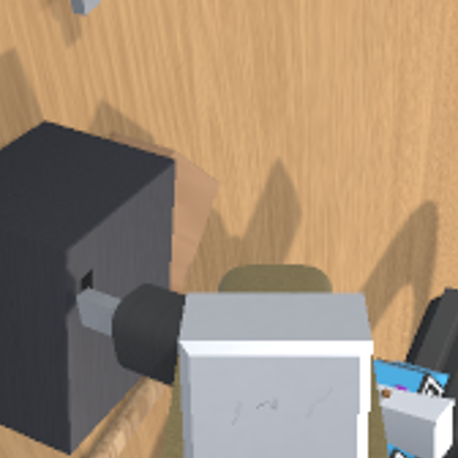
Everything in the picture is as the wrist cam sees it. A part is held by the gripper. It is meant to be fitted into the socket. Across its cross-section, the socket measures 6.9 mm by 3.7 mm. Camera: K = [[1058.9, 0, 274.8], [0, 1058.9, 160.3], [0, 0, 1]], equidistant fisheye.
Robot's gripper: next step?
Tilt the part's tail end 14° away from the camera, pivoting on its tip. Roll it 3° clockwise, as seen from its tail end. Move the part 3 mm up in the image and 3 mm away from the camera. Then guide it straight in.
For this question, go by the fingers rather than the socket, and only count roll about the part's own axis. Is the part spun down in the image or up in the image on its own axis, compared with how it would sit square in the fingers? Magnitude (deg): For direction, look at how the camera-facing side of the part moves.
Hard to tell from this view: probably between 4° up and 34° down. I'd look again from closer, or from another side.
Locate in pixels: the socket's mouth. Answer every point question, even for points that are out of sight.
(86, 289)
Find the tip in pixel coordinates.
(84, 306)
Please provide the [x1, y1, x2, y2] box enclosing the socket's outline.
[81, 270, 91, 309]
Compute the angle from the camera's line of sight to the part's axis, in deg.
50
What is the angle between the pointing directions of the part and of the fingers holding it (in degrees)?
55
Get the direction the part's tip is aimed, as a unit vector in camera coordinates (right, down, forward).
[-0.82, -0.19, 0.54]
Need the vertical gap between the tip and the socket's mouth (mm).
2
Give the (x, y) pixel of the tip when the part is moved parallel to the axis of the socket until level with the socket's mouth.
(74, 302)
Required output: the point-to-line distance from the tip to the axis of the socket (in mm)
4
